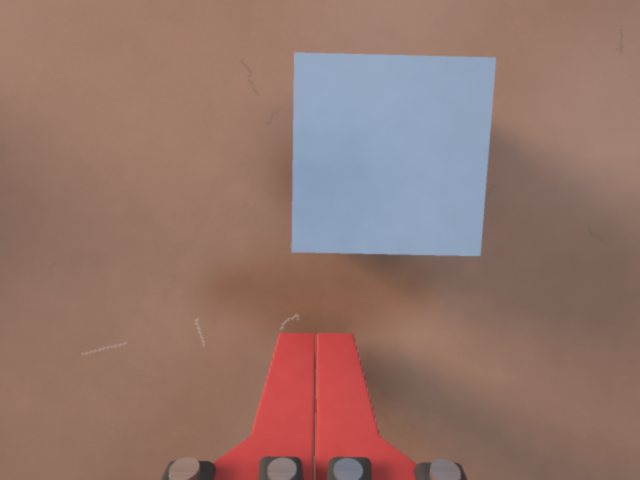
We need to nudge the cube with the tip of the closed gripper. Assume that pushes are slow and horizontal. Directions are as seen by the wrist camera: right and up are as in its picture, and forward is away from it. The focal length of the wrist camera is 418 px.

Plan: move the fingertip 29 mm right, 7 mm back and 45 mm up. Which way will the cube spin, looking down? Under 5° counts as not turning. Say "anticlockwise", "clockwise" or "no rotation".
anticlockwise

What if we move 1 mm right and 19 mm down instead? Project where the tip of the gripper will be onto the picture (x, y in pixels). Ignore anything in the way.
(318, 420)

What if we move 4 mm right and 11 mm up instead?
(330, 309)

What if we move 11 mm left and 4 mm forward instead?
(275, 344)

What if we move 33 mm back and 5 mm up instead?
(314, 368)
